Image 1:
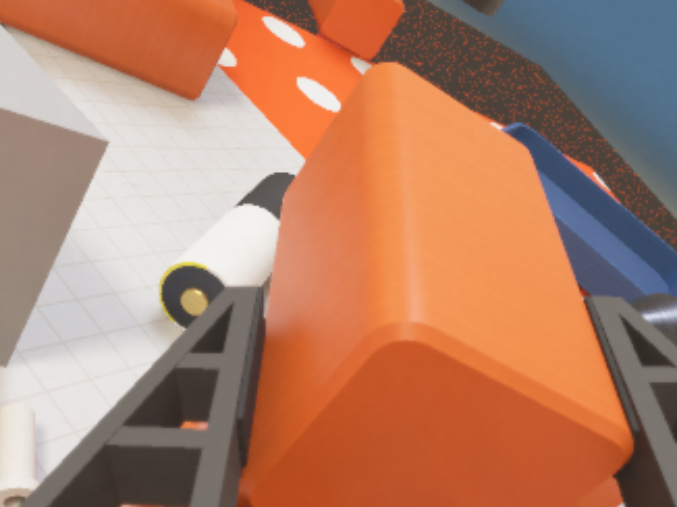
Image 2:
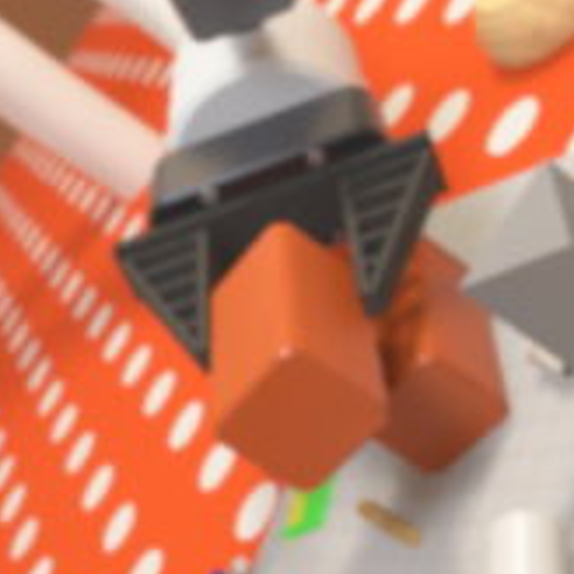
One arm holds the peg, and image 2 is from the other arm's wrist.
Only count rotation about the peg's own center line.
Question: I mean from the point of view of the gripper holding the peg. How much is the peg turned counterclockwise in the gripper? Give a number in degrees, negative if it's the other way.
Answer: -31

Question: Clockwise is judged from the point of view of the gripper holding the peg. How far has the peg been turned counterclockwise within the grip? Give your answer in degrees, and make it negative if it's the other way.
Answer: -31

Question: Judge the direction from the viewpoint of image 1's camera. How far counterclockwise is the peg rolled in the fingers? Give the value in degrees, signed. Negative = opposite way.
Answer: -31

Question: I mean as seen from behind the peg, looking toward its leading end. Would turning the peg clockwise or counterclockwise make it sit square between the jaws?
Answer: counterclockwise
